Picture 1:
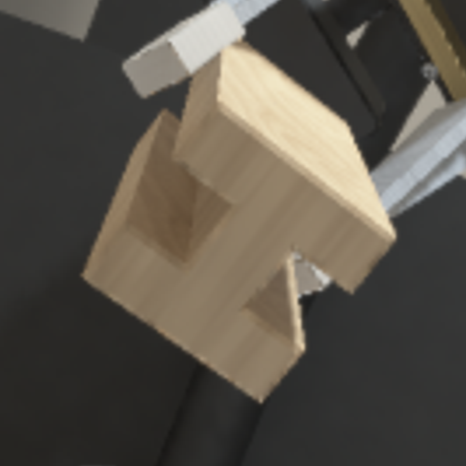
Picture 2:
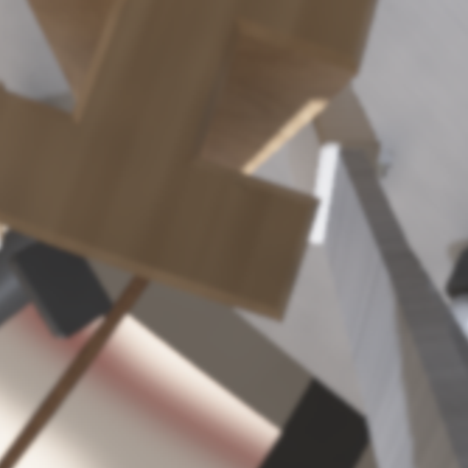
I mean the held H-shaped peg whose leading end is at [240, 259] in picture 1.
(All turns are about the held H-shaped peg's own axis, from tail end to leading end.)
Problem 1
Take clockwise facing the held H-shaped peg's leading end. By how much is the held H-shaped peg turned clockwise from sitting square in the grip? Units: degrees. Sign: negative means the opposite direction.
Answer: -21

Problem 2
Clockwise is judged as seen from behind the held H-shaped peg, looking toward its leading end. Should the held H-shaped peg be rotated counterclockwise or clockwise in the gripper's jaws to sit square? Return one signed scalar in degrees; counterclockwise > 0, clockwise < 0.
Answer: 21
